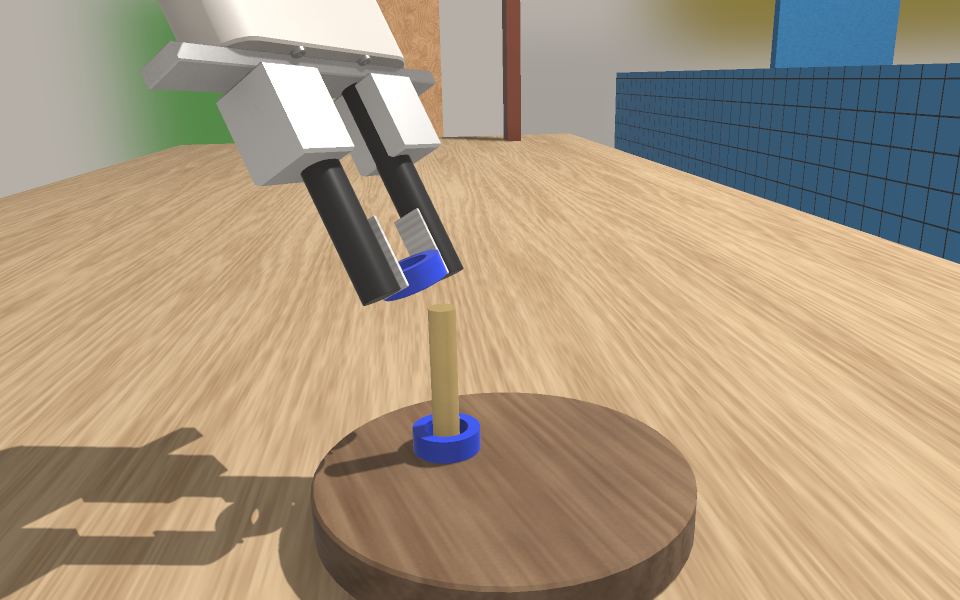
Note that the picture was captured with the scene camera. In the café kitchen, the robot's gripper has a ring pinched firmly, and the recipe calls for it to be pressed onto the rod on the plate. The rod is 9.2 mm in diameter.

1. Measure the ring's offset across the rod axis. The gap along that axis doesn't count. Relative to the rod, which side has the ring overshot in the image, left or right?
Left
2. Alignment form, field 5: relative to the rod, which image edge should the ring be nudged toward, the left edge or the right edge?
Right edge
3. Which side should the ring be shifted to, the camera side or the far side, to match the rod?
The camera side, 6.4 mm.
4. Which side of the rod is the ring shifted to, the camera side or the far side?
The far side, 6.4 mm.
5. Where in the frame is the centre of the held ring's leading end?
(415, 285)
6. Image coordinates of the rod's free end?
(441, 307)
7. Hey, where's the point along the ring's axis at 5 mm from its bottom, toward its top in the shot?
(409, 272)
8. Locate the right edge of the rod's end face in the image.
(455, 307)
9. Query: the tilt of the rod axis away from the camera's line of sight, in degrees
73 degrees
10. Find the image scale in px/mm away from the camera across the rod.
0.9
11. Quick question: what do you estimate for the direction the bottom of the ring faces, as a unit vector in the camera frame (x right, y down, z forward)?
[0.38, 0.89, 0.25]
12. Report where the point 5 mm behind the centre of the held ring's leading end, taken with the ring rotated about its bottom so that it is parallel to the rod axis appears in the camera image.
(414, 271)
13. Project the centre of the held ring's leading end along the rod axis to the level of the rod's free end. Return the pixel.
(416, 303)
